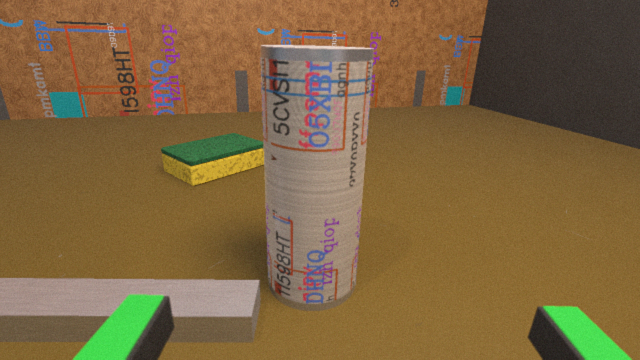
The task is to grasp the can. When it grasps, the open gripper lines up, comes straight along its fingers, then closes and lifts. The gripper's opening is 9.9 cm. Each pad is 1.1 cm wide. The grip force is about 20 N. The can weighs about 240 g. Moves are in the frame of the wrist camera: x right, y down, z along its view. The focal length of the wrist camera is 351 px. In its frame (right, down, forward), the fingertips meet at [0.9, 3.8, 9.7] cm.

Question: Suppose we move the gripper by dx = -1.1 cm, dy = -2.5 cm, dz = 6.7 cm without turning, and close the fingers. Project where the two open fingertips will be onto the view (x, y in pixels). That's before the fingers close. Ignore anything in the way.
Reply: [208, 203] and [420, 209]

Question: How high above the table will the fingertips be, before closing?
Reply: 6.5 cm

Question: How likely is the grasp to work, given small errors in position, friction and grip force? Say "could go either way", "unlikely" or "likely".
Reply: unlikely
